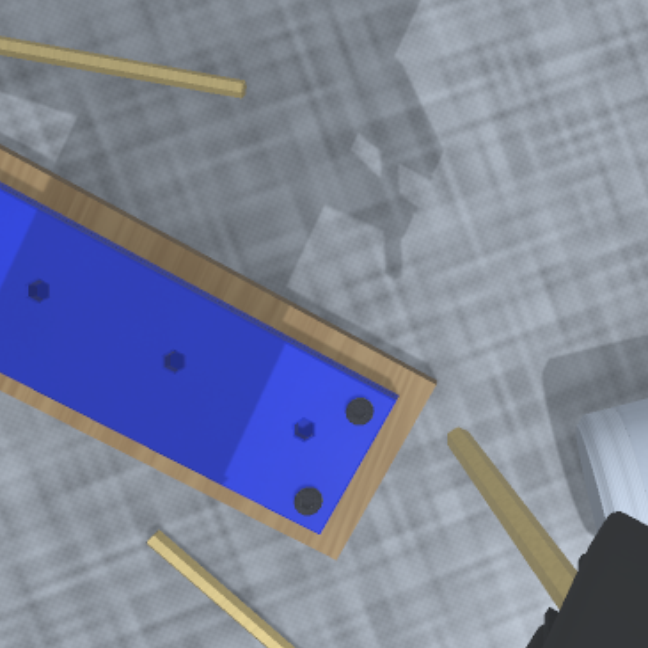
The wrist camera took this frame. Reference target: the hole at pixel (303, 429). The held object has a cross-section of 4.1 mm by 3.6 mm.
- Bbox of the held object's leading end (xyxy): [447, 426, 468, 448]
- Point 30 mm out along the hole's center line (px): [274, 456]
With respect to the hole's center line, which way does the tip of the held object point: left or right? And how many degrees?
Left, 13 degrees
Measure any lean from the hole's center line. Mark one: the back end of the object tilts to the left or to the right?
right
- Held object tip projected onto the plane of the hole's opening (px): [461, 403]
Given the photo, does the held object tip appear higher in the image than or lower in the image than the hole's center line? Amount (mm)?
Higher, 5 mm
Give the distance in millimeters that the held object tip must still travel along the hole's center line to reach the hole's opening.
Can't tell exactly when looking along the axis: probably 34 to 56 mm. A look from the side would settle it.
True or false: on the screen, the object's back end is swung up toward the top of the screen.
False
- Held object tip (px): [457, 437]
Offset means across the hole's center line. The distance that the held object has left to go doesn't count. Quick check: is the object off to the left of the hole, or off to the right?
It's off to the right.
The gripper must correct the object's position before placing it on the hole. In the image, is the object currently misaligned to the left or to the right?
To the right
